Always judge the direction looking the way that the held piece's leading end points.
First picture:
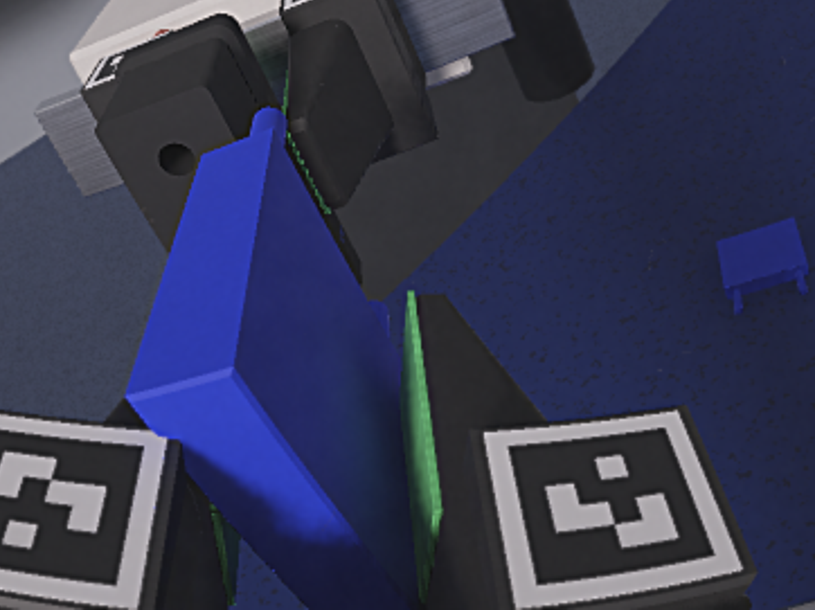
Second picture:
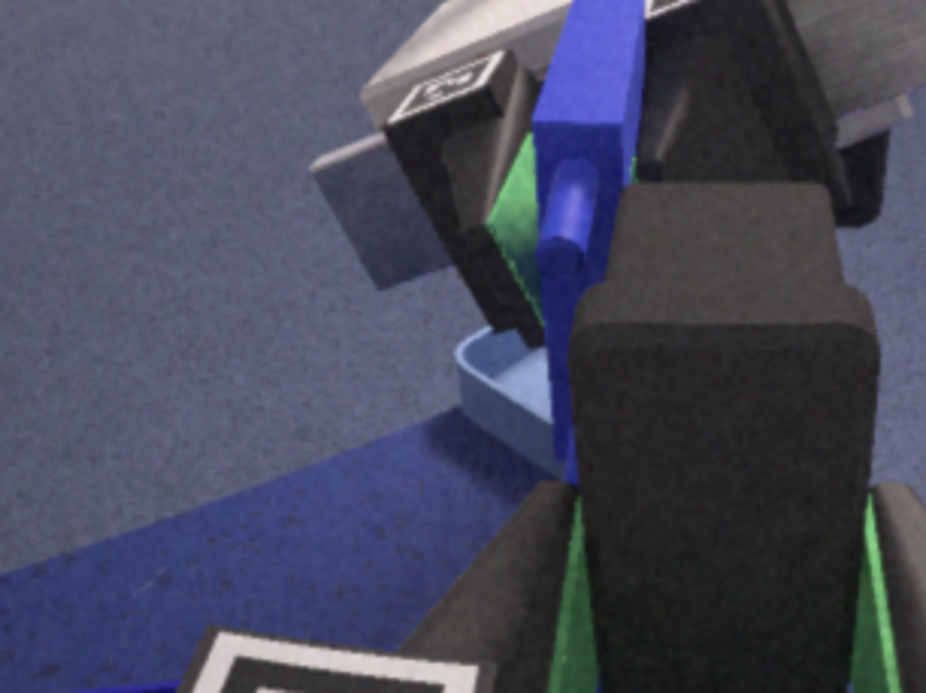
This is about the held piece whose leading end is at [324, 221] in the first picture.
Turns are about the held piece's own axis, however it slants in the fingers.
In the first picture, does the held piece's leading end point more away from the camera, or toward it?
Away

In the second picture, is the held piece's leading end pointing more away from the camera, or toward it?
Toward

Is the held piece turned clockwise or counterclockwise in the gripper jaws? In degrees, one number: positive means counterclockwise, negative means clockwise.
+25
